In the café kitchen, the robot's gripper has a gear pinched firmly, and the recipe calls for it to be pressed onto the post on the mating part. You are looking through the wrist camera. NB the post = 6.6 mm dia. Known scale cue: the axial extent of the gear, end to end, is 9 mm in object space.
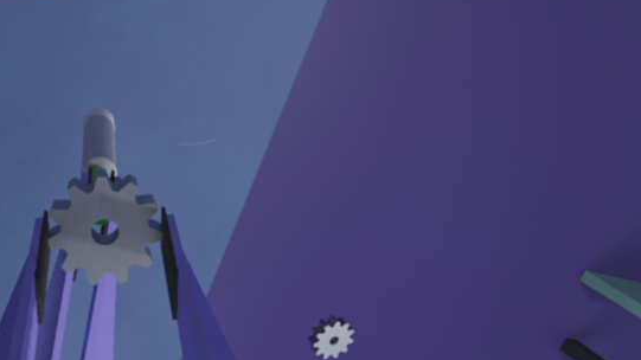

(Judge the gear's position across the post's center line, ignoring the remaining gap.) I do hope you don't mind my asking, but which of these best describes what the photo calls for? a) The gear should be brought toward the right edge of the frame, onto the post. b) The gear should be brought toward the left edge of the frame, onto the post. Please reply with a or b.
b

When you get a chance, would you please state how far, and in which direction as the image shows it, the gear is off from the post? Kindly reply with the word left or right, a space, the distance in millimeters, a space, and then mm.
right 2 mm

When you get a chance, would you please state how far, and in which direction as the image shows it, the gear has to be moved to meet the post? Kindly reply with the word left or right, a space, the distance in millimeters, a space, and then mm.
left 2 mm

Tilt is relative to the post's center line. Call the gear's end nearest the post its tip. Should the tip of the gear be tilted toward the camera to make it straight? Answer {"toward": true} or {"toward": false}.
{"toward": true}
